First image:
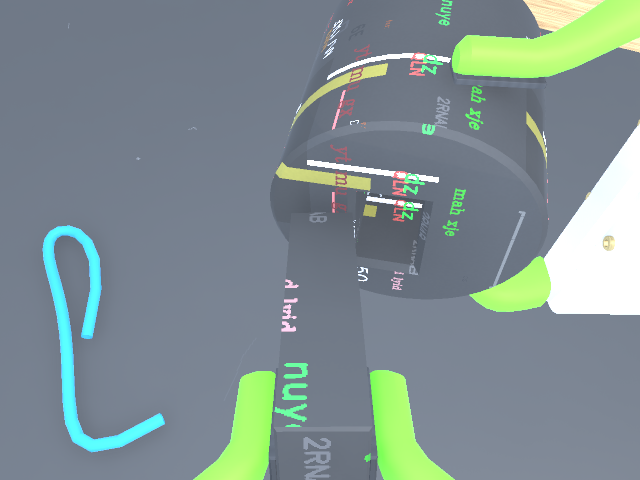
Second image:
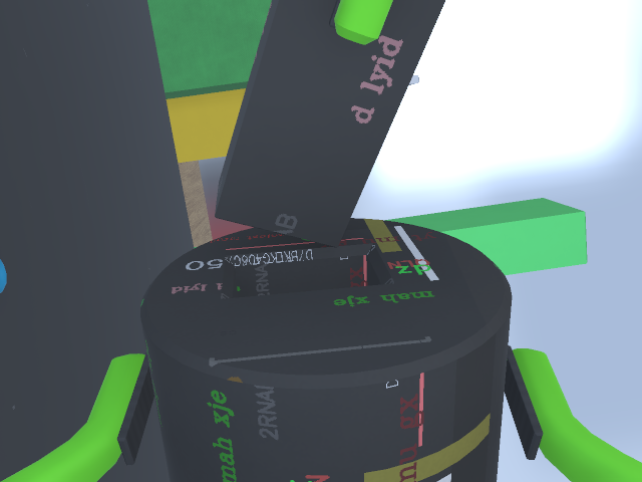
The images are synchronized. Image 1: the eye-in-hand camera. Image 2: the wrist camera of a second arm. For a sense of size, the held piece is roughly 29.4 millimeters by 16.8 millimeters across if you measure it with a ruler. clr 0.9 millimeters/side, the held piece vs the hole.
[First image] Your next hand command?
Swing the held piece's tail end 10 degrees to the left and 22 degrees away from the viewer, pivoting on its tip. Move the held piece 16.6 mm to the right and 6.9 mm toward the viewer. Then guide it straight in.

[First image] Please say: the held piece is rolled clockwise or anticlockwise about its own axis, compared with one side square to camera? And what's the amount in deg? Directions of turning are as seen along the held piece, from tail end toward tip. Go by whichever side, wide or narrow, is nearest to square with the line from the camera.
0 degrees
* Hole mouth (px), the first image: (385, 235)
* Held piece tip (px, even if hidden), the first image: (322, 255)
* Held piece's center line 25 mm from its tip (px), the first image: (322, 311)
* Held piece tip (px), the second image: (276, 215)
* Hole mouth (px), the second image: (304, 268)
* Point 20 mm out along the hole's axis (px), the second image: (298, 179)
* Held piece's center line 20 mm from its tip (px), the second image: (302, 142)
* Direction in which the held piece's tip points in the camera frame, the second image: [-0.34, 0.80, 0.49]
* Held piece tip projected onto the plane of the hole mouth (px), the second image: (278, 242)
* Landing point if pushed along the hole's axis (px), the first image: (326, 237)

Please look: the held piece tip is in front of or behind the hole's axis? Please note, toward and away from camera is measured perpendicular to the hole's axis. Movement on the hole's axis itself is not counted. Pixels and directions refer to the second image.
Behind

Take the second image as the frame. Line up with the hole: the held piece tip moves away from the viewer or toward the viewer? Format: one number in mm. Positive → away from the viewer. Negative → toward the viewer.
-17.1
